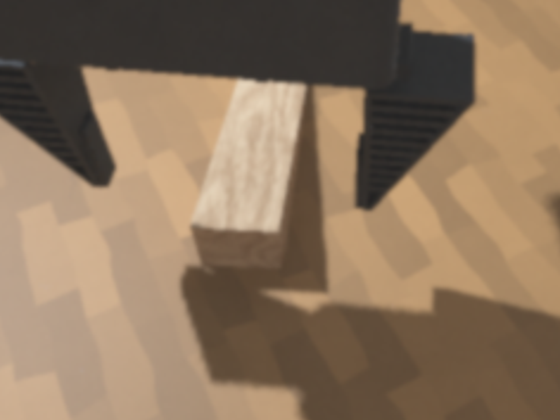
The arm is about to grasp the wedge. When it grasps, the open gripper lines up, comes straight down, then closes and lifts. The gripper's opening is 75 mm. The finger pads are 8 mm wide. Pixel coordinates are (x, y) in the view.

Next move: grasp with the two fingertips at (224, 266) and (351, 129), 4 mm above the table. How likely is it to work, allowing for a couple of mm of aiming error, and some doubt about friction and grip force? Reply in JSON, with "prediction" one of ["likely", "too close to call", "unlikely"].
{"prediction": "unlikely"}
